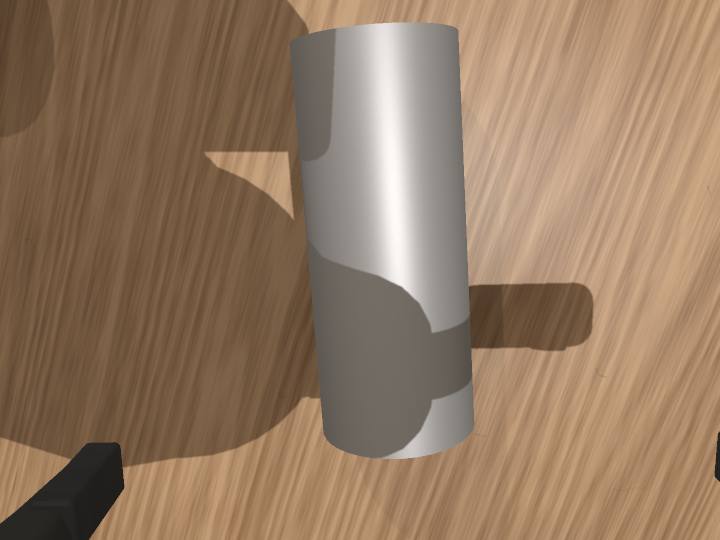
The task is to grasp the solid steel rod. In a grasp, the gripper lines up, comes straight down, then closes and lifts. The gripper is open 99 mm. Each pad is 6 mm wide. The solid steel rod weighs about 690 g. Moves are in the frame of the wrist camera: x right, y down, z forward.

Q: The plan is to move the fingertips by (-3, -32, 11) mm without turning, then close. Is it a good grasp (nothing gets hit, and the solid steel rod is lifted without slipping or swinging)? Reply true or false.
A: false

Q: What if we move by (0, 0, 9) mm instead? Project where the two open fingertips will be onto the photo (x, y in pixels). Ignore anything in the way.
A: (141, 450) and (687, 439)

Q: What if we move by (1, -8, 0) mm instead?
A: (127, 420) and (719, 408)
